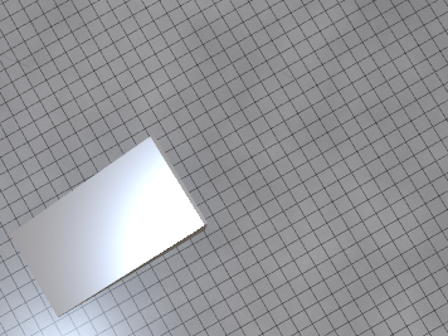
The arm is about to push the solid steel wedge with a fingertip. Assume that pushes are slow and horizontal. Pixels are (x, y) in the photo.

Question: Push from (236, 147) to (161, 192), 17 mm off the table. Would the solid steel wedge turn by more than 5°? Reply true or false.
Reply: false
